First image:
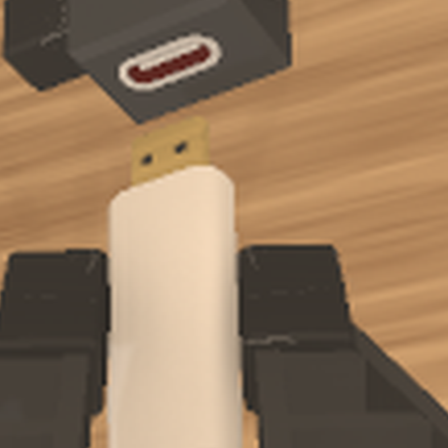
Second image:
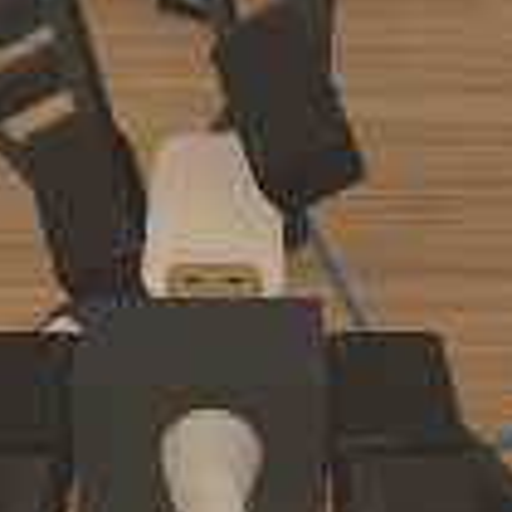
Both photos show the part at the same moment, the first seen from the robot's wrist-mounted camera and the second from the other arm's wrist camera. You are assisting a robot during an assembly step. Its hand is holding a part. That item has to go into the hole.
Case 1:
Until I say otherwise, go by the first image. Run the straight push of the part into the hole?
Yes. It's lined up and straight, so slide it straight in.
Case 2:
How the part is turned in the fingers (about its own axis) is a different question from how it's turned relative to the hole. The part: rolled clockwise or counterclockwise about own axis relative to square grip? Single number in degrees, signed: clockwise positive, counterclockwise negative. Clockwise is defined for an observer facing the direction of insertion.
-29
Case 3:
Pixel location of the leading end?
[169, 132]
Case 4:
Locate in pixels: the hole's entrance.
[169, 63]
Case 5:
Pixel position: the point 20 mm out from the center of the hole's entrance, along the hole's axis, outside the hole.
[171, 234]
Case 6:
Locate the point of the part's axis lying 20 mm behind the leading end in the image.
[172, 313]
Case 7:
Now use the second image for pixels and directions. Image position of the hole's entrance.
[212, 355]
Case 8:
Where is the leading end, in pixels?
[213, 310]
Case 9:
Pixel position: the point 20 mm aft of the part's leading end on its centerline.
[214, 219]
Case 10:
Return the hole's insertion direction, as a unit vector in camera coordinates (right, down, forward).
[0.00, 0.47, -0.88]
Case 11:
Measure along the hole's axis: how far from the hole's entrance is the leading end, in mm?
8 mm
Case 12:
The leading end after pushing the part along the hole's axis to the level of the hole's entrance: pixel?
[212, 355]
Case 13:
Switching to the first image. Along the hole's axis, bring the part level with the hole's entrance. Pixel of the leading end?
[168, 63]
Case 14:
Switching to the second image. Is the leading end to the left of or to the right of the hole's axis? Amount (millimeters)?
0 mm
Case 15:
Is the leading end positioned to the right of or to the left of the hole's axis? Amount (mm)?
0 mm
